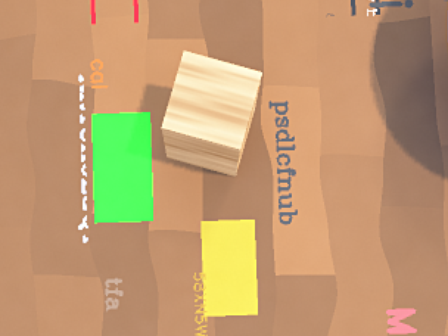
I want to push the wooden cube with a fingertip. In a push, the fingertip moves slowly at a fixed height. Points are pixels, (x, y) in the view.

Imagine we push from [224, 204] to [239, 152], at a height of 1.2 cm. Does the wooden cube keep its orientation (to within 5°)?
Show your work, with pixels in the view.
In the view, it goes mostly up.
The center of mass is at [211, 117]. Projected to the push's height, it's at [211, 123].
The push's line passes right of the center of mass.
Pushing up, right of the center of mass, turns it counterclockwise.
Answer: No.
